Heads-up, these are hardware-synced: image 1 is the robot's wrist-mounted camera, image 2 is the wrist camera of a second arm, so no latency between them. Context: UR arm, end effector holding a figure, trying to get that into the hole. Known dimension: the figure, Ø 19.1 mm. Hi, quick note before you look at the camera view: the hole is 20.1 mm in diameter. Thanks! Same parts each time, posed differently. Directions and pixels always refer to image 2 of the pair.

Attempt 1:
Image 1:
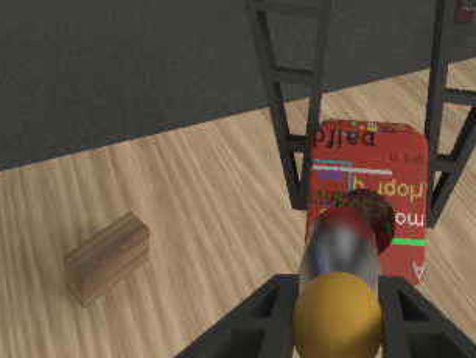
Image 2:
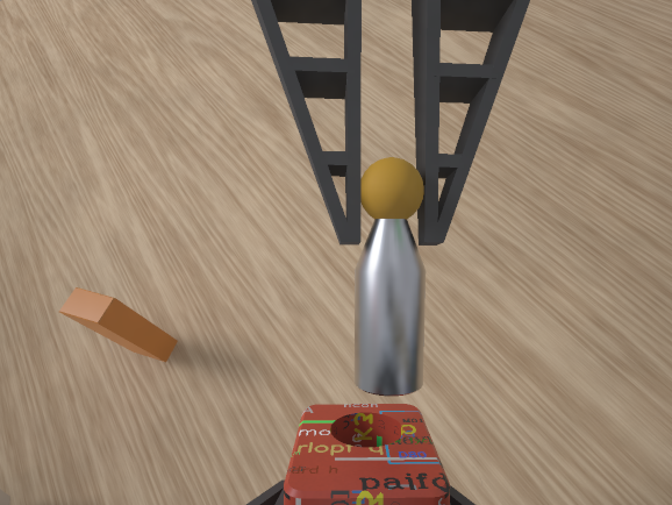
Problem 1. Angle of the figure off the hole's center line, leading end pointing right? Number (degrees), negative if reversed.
0

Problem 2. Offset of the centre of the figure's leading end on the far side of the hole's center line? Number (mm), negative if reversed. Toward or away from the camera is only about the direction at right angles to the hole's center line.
3

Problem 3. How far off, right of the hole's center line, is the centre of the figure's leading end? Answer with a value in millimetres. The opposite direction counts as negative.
6

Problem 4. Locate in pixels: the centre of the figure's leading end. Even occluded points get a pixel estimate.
[388, 383]

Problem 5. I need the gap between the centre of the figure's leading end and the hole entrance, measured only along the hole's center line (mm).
12 mm

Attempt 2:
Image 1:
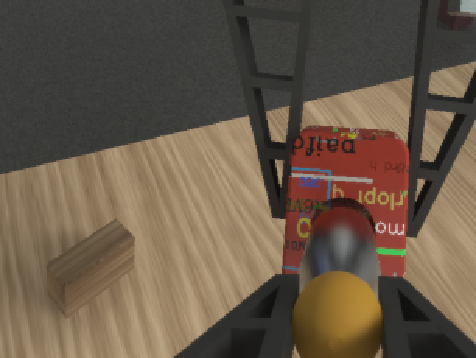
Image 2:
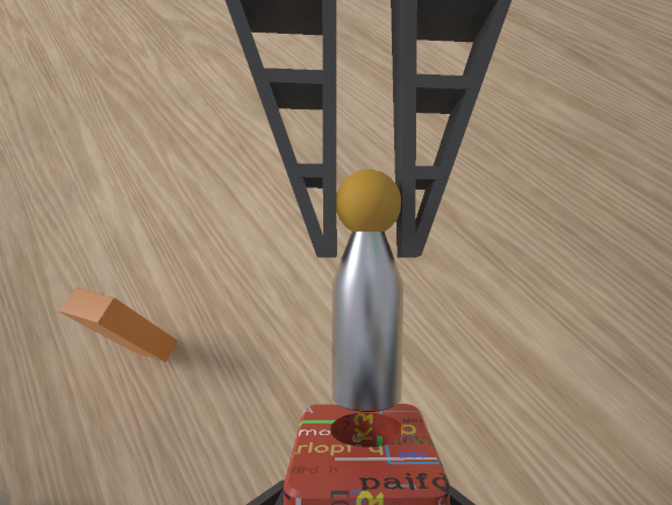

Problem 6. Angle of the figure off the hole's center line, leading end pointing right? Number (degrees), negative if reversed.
0

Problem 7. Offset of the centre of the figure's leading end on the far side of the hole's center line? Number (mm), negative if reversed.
0

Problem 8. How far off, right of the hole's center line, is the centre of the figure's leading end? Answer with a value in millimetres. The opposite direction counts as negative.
0

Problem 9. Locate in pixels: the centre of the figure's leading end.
[366, 397]

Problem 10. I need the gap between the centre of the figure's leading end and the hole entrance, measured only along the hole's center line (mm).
9 mm

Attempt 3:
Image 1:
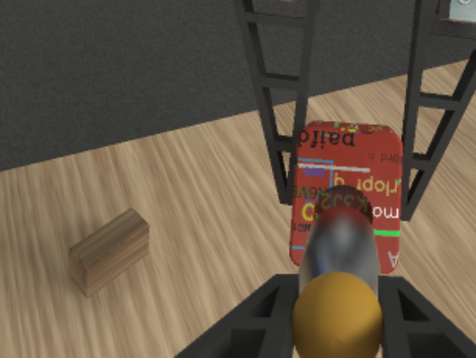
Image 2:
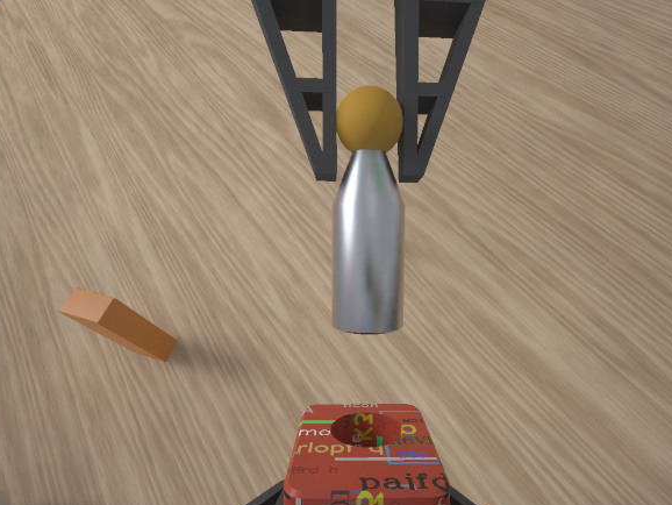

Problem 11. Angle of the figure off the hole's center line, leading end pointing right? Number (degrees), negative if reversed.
0

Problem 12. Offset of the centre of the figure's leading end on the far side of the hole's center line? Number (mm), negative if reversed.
0

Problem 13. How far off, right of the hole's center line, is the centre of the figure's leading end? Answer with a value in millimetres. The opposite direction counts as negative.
0

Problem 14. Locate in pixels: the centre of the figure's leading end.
[367, 326]

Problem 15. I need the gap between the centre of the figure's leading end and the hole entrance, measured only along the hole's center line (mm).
29 mm

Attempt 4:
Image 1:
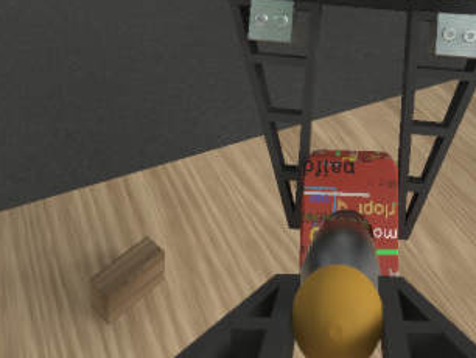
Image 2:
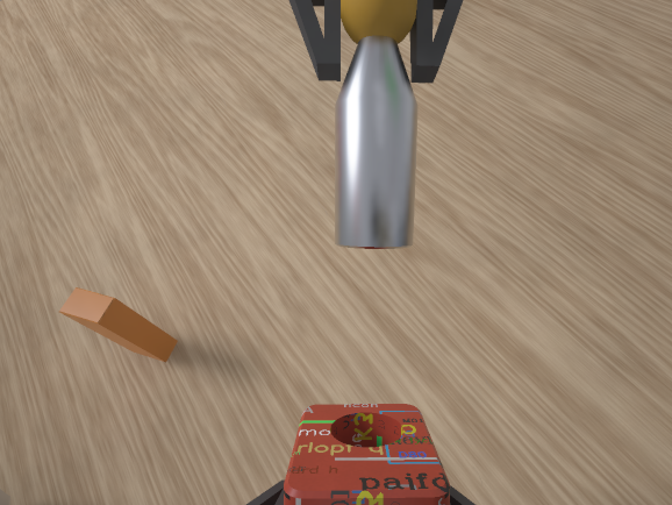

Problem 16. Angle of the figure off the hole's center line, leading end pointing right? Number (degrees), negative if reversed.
0

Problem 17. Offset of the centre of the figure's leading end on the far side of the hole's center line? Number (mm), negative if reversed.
-7

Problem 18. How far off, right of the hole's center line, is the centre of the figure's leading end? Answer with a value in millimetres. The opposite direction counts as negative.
1

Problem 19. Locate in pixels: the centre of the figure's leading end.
[373, 245]

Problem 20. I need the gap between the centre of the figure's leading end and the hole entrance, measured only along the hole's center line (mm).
51 mm
